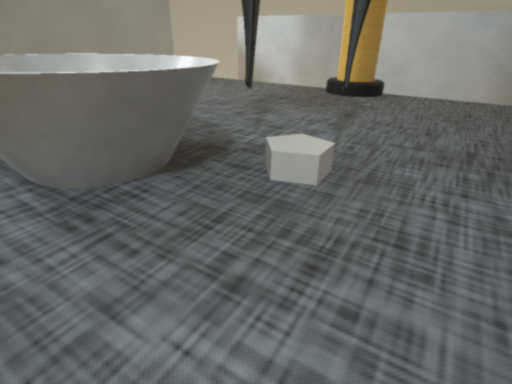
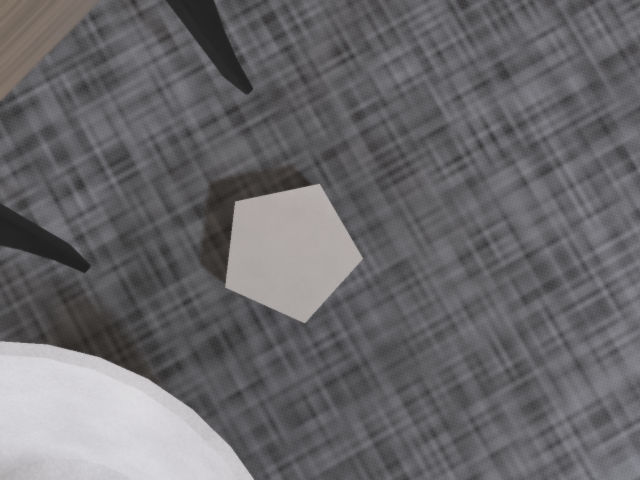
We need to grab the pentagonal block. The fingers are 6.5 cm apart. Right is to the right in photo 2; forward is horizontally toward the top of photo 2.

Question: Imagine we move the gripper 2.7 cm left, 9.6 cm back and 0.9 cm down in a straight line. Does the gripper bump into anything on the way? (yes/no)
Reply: yes
